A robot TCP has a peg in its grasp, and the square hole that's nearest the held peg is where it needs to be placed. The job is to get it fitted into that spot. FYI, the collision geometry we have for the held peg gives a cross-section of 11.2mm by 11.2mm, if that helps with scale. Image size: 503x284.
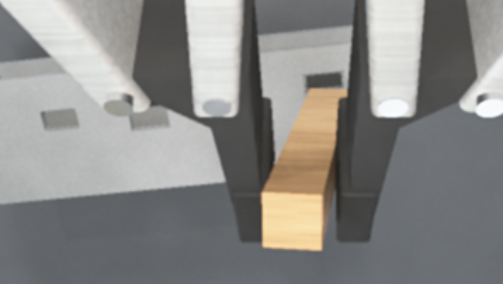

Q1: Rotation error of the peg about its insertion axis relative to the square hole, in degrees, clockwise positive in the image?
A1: +6.1
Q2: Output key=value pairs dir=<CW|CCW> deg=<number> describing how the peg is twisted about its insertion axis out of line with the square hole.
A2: dir=CW deg=6.1
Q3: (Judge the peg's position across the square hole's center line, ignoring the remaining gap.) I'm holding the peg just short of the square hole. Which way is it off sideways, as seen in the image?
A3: Right.
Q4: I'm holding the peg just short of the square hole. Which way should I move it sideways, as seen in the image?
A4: Left.
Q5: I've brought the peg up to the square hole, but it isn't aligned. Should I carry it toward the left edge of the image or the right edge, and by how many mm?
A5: The left edge, 0.9 mm
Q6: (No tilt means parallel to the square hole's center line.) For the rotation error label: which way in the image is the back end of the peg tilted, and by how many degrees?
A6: Left, 6.1°
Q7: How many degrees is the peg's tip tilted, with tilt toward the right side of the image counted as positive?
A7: 6.1°
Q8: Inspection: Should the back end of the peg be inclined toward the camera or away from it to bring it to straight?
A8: The back end should be inclined 4.7° away from the camera.
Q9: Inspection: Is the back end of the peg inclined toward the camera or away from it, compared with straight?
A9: The back end is inclined 4.7° toward the camera.
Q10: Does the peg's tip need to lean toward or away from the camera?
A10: It needs to lean toward the camera.
